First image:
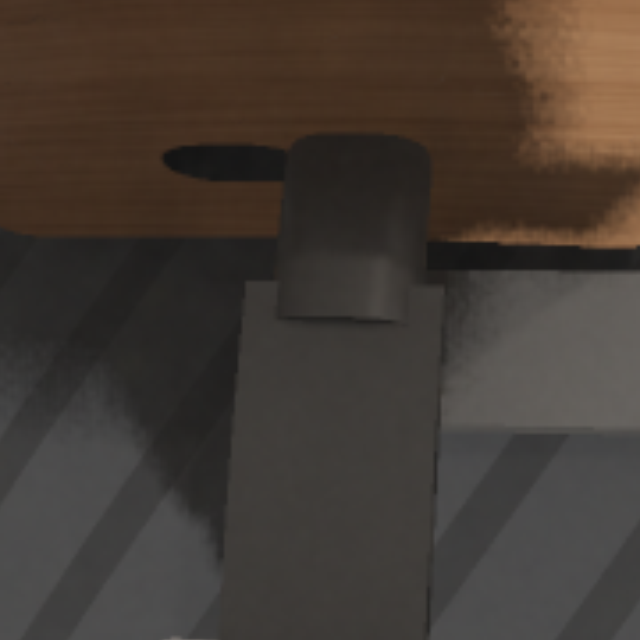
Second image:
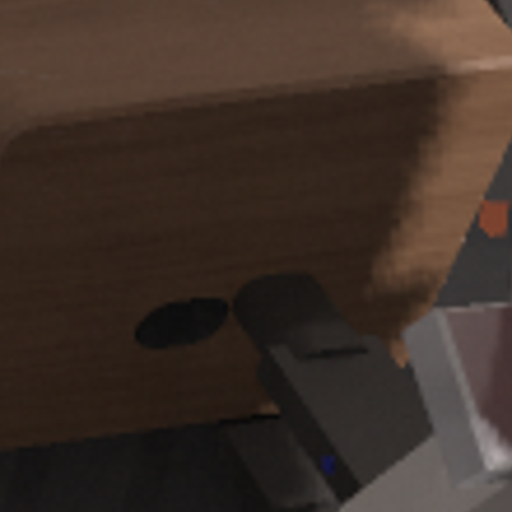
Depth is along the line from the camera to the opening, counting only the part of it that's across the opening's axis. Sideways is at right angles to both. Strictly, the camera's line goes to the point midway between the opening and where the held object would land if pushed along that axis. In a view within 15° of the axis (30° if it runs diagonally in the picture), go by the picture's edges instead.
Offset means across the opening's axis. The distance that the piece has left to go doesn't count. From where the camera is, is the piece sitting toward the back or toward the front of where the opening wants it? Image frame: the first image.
front
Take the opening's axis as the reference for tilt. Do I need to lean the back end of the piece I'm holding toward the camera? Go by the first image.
No.
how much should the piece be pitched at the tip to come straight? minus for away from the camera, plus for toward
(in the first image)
+2.5°
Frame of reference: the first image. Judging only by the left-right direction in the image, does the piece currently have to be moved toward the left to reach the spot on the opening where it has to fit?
Yes
